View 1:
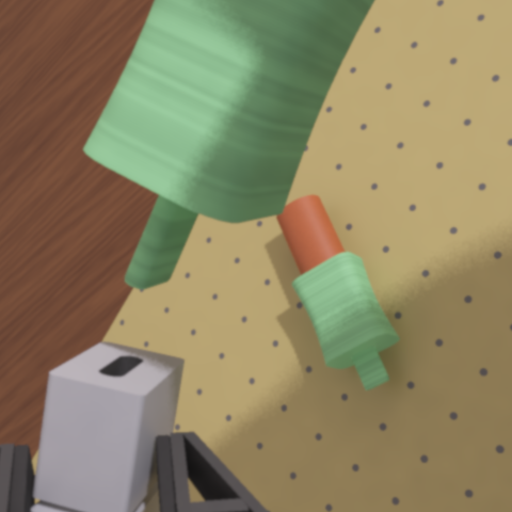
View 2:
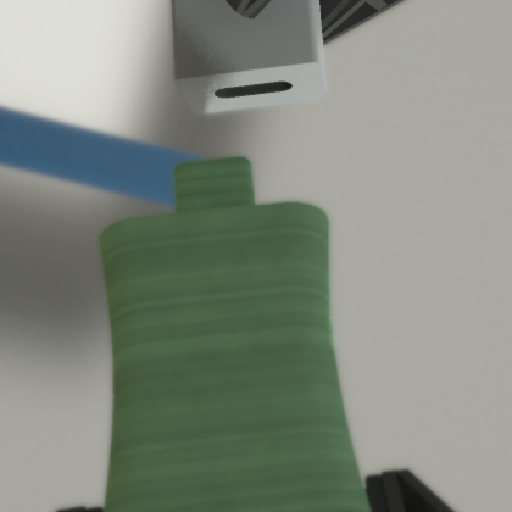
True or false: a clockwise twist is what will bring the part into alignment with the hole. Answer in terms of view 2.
False
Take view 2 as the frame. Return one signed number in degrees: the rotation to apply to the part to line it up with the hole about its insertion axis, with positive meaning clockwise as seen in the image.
-8
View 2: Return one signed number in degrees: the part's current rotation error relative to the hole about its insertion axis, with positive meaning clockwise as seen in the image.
8
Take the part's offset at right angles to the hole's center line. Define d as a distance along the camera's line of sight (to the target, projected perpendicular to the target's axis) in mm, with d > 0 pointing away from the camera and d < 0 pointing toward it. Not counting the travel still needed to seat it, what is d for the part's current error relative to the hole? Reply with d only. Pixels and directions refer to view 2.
1.2
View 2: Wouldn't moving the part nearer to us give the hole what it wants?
Yes
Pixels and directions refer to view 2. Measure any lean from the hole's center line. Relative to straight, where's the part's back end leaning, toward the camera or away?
It's leaning toward the camera.
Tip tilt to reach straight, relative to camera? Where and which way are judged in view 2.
16° toward the camera.
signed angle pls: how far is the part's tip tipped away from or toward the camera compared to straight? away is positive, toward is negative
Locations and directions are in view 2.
+16°
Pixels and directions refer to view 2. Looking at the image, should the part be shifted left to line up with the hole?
No
